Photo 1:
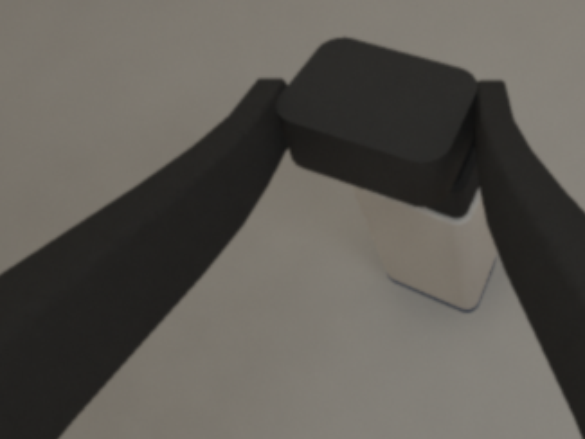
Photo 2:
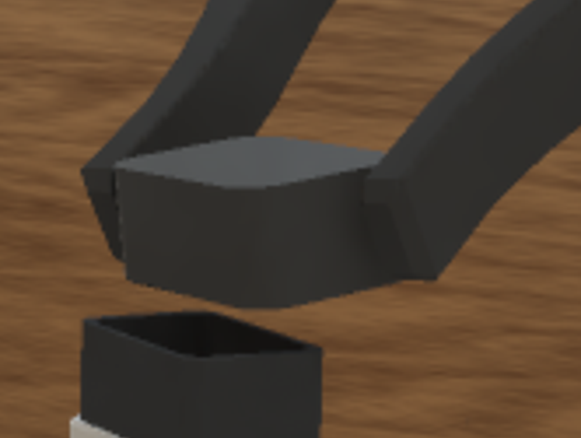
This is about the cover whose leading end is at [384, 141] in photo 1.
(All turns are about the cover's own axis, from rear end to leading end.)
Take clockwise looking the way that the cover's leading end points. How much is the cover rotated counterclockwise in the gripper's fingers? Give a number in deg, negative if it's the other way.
-21
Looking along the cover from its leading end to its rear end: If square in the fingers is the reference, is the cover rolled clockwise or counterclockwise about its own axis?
counterclockwise
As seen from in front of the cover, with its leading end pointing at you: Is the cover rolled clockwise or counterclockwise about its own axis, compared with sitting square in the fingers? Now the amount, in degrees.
counterclockwise, 21°
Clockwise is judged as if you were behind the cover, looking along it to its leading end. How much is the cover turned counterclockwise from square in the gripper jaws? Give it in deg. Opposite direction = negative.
-21
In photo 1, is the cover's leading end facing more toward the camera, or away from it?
away
